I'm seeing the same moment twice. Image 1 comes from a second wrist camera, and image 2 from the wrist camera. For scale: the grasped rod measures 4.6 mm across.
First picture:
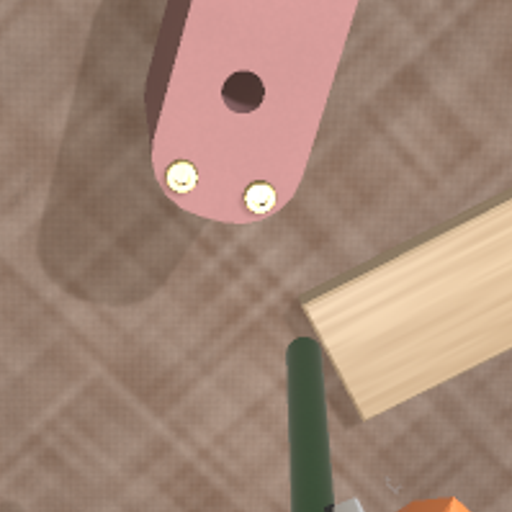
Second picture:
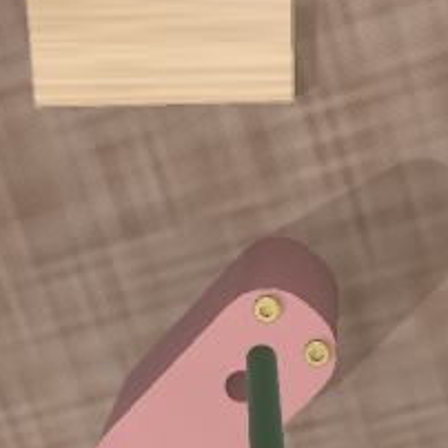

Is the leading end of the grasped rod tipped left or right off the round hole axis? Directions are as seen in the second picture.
left
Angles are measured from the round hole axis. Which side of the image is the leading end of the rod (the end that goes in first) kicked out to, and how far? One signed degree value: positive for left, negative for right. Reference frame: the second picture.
5°
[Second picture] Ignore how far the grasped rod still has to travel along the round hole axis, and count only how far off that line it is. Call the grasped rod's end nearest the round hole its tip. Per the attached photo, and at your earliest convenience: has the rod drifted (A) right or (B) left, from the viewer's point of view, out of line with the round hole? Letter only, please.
A
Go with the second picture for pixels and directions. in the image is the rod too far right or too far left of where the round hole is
too far right
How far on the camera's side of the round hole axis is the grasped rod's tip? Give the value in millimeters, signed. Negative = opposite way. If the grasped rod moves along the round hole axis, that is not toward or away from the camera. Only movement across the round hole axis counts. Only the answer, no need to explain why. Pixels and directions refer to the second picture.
23
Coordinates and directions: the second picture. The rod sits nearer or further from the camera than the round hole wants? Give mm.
Nearer, 23 mm.
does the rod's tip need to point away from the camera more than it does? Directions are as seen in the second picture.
yes
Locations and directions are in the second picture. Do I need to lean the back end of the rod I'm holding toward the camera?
Yes.
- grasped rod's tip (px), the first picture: (303, 353)
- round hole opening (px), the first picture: (243, 92)
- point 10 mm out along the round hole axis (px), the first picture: (248, 108)
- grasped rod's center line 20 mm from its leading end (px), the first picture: (307, 416)
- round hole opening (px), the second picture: (242, 386)
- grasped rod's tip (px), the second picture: (261, 358)
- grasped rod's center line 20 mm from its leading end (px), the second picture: (264, 413)
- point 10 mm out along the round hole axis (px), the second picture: (238, 406)
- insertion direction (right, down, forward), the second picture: [0.08, -0.38, 0.92]
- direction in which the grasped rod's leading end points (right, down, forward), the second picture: [0.00, -0.43, 0.90]
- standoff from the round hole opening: 47 mm
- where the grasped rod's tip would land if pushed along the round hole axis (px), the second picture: (276, 272)
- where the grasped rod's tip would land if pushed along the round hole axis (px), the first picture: (268, 237)
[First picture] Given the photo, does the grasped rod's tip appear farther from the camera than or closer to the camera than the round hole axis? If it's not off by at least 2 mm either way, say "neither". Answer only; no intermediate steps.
farther
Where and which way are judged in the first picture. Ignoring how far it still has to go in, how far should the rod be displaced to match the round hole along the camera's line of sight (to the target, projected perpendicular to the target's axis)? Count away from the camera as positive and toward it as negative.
-23 mm
